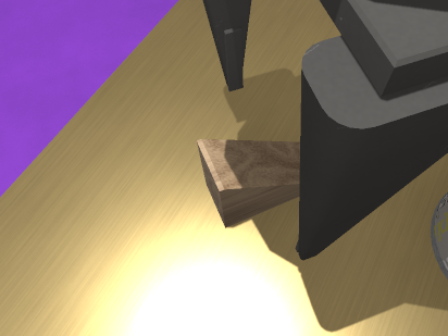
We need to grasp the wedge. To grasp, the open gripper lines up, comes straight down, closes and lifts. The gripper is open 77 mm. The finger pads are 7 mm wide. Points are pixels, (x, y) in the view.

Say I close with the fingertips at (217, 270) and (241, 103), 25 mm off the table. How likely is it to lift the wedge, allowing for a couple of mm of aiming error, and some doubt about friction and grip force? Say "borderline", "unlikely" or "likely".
borderline
